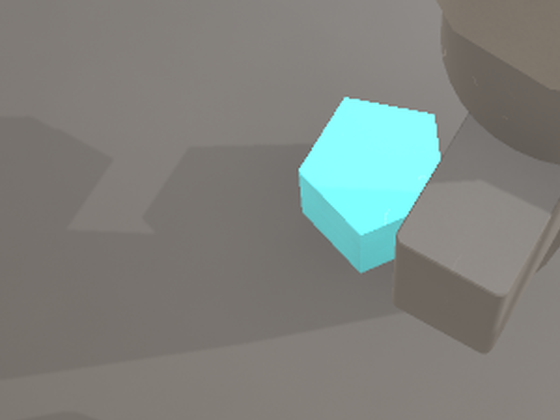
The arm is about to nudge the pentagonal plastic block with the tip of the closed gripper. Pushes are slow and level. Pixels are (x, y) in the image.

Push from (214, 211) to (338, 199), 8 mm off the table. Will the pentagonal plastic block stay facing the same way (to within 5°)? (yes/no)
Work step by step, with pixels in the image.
In the image, it goes mostly right.
The center of mass is at (376, 184). Projected to the push's height, it's at (375, 195).
The push's line passes through the center of mass.
Pushing right, through the center of mass, slides it with almost no turn.
Answer: yes
